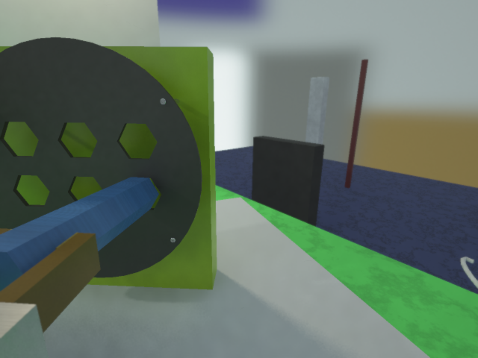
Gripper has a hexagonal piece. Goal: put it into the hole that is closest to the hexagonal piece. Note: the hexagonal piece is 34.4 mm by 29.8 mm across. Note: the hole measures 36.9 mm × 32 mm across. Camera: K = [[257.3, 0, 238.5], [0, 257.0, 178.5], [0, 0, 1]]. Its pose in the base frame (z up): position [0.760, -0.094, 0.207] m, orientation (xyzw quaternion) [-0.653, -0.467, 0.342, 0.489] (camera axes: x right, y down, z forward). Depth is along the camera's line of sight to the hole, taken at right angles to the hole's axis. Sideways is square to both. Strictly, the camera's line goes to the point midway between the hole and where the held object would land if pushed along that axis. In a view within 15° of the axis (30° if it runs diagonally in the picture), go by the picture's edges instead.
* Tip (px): (140, 193)
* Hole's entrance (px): (142, 194)
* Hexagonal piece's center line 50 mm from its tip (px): (110, 211)
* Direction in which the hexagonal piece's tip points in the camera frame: [0.08, -0.22, 0.97]
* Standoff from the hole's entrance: 5.0 mm
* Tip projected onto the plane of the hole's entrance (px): (143, 191)
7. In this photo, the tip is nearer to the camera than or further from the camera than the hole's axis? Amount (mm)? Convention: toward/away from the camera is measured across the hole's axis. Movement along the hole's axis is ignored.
Nearer, 2.5 mm
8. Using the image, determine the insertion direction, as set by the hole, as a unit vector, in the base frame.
[-0.93, 0.37, 0.00]
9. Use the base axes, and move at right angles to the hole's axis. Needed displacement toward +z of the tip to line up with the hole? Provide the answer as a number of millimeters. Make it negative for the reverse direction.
-2.9
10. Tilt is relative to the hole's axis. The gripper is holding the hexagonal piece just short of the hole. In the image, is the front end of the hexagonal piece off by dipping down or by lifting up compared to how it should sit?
down
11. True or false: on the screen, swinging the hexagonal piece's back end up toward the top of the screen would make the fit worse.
True
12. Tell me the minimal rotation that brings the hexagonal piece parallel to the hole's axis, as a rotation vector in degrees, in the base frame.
[1, 4, 2]
